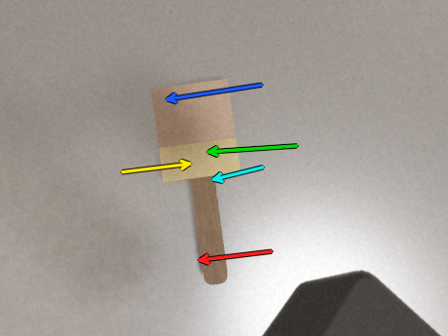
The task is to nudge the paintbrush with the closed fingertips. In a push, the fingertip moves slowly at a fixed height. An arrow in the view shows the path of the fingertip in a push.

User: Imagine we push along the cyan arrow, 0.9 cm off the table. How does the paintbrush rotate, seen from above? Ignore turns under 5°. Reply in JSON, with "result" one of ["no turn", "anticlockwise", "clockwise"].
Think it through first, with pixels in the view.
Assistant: The push goes from (262, 167) to (213, 179).
In the view, it goes mostly left.
The center of mass is at (200, 163).
The push's line passes below the center of mass.
Pushing left, below the center of mass, turns it clockwise.
Answer: {"result": "clockwise"}
